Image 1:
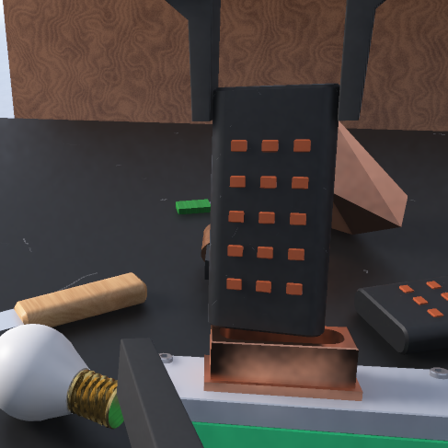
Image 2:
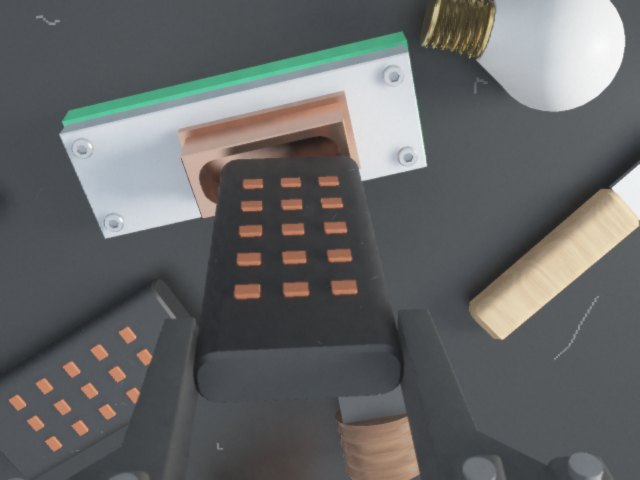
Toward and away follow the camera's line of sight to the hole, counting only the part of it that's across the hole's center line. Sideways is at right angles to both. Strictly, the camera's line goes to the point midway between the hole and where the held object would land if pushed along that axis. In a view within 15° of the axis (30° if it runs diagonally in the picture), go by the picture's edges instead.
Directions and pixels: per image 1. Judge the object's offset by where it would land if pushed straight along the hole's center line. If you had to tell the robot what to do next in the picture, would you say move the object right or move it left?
I'd say move it right.
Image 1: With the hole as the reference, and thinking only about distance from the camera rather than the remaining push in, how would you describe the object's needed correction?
Closer to the camera
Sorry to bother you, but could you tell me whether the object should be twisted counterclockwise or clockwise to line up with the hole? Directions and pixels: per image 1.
Counterclockwise
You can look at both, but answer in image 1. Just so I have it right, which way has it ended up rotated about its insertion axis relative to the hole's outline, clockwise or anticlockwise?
Clockwise
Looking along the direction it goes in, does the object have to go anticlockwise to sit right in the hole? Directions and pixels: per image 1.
Yes
